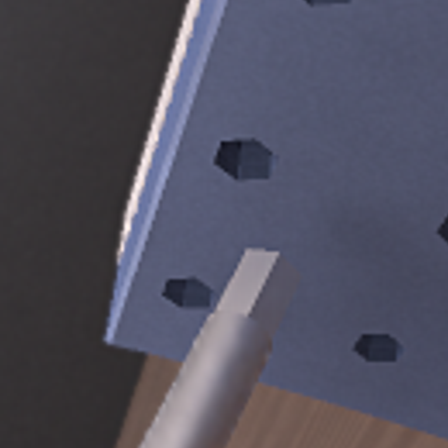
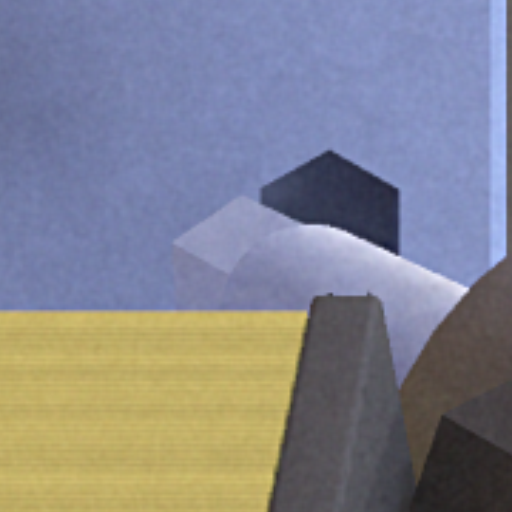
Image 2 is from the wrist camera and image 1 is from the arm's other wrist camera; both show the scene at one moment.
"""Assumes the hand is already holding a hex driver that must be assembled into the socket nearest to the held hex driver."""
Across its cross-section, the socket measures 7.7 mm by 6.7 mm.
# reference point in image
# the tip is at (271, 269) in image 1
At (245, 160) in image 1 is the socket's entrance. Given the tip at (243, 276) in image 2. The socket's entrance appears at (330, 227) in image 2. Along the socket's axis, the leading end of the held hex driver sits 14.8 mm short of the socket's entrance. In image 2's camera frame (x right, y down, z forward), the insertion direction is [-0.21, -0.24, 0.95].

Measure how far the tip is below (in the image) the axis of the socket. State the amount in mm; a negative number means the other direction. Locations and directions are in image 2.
-0.3
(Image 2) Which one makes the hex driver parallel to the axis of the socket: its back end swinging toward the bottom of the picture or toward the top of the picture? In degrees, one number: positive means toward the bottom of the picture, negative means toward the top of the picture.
0
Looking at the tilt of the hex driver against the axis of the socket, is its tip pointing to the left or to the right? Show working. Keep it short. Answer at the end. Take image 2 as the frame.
Tip at (243, 276)
30 mm back along its center line: (465, 398)
If it were straight, that would be at (241, 421)
The difference has a component of 225.6 px to the right
At about 28.21 px/mm, that's 225.6 / 28.21 = 8.0 mm
Its back end leans asin(8.0 / 30) = 15° that way, so its tip points to the left
=> Left
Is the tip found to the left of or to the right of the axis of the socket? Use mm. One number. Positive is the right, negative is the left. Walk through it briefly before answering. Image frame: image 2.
Tip at (243, 276), socket at (330, 227)
Gap along the axis ≈ 14.8 mm
Pushed straight in, it lands at (244, 224)
Its miss has a component of 85.6 px to the left
Scale that way ≈ 21.01 px/mm
Offset = 85.6 / 21.01 = 4.1 mm
=> -4.1
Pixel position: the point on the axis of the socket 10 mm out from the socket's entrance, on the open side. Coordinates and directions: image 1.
(239, 224)
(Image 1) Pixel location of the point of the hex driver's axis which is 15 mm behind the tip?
(221, 371)
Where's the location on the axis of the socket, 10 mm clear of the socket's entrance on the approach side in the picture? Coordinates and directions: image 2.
(335, 262)
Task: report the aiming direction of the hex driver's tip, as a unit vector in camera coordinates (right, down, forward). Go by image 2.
[-0.46, -0.21, 0.86]
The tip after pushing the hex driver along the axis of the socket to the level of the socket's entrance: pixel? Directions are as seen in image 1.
(280, 170)
